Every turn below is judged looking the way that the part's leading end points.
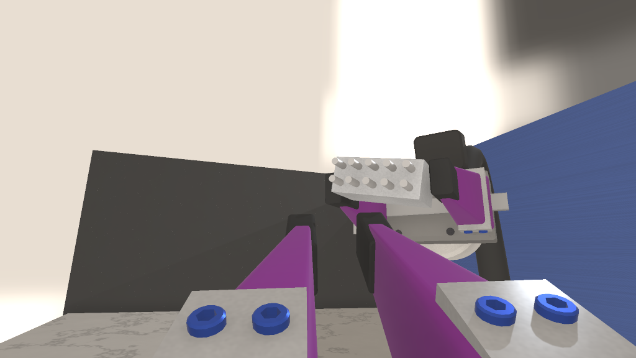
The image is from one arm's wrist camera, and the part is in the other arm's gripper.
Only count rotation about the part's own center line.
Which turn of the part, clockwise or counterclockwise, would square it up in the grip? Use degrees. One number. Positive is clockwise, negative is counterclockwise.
10
